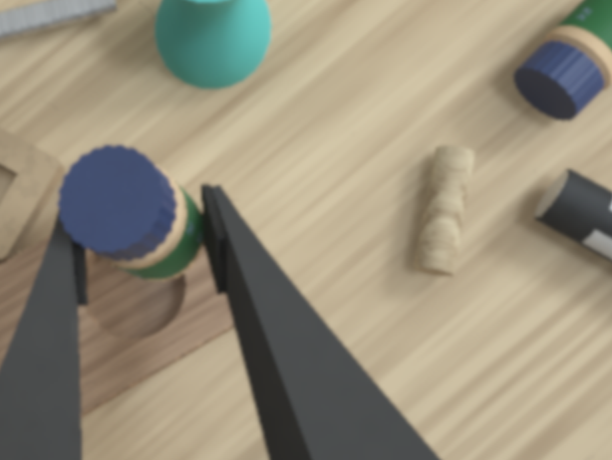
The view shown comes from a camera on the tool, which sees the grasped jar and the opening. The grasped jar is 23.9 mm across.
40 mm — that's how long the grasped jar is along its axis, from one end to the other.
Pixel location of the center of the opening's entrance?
(132, 285)
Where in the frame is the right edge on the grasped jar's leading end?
(199, 232)
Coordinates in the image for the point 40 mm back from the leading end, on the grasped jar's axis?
(109, 197)
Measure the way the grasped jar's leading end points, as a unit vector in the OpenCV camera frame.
[0.29, 0.21, 0.93]
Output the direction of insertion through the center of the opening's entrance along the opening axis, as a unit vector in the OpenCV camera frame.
[0.11, 0.18, 0.98]
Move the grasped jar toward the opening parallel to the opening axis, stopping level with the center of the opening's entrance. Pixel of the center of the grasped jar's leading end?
(171, 260)
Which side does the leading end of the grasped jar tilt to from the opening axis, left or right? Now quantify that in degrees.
right, 11°
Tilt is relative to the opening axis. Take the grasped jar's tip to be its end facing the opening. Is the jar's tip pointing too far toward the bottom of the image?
Yes
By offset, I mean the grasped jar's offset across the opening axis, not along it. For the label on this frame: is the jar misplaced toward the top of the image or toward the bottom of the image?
Top
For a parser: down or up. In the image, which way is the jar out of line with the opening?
up
